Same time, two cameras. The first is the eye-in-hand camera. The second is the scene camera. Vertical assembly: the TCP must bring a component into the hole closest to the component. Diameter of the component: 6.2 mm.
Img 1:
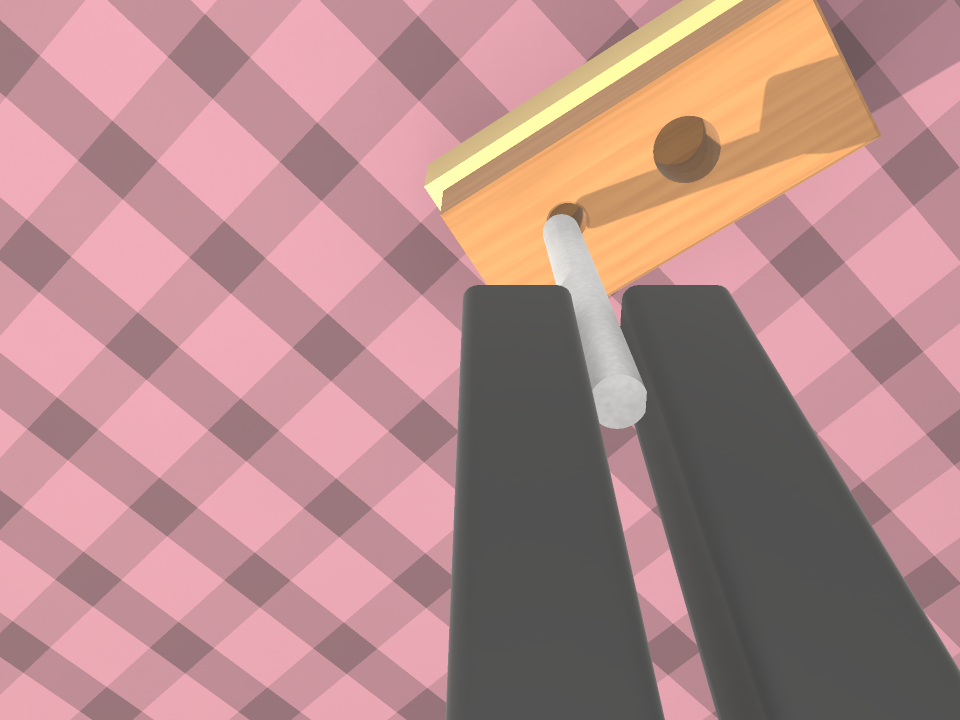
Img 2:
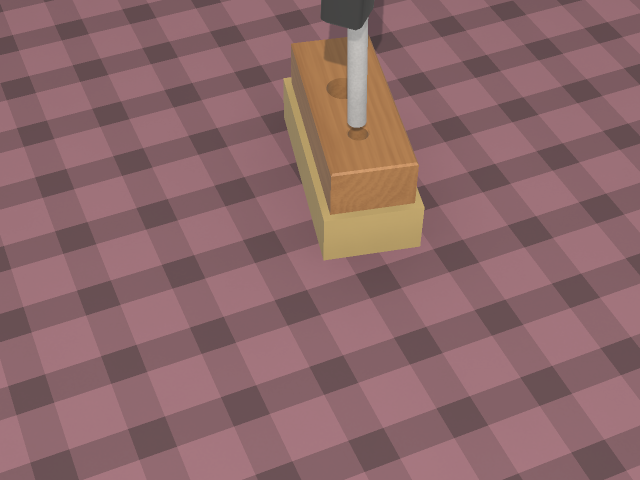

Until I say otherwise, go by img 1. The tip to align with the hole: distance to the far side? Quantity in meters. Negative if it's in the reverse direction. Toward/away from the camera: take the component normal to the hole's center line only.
0.0006
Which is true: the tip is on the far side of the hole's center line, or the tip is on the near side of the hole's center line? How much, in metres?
0.0006 m to the near side
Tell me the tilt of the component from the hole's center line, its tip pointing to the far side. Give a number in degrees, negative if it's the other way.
2
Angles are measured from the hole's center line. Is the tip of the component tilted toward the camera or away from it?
away
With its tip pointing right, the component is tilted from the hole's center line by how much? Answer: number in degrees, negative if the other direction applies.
-1
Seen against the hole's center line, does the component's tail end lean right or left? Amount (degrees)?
1° right
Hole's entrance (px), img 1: (568, 222)
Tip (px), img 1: (561, 232)
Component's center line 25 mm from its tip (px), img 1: (576, 276)
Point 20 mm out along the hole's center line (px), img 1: (578, 257)
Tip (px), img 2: (356, 121)
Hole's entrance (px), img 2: (358, 132)
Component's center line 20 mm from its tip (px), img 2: (357, 71)
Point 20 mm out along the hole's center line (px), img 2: (360, 84)
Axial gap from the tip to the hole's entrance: 0.0062 m
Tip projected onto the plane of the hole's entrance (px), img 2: (356, 135)
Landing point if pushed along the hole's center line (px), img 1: (558, 222)
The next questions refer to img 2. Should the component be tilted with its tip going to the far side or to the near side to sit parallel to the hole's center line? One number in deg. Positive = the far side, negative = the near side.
1
